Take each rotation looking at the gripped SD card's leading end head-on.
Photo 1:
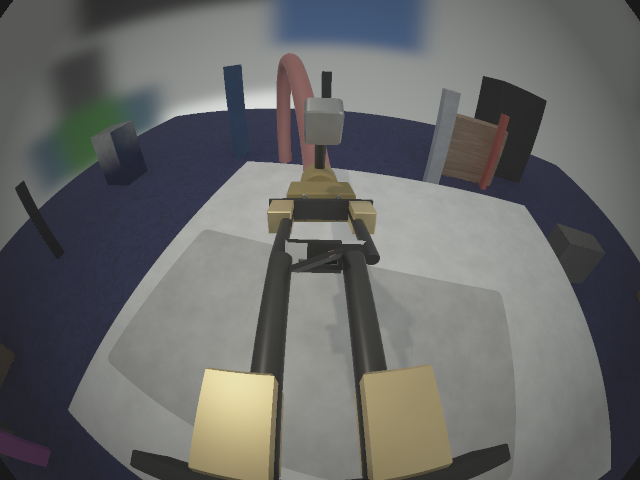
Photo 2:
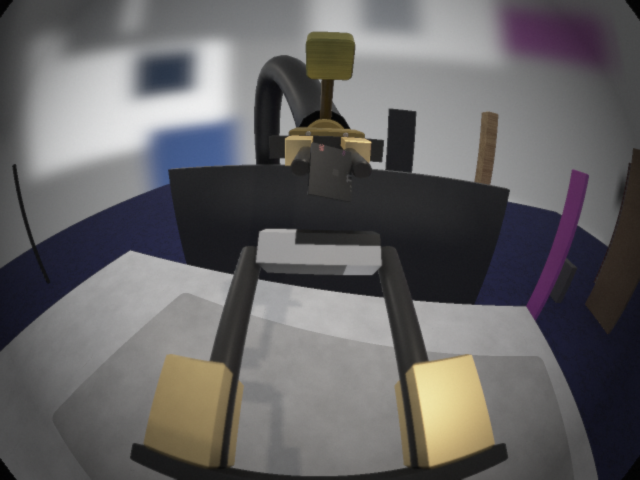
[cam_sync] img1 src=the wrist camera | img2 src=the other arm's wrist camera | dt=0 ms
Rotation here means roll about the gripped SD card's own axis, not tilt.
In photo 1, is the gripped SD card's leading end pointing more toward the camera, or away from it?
Away

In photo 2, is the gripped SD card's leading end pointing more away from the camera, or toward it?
Toward

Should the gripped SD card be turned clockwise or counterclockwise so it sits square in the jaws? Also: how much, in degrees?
Counterclockwise, 19°
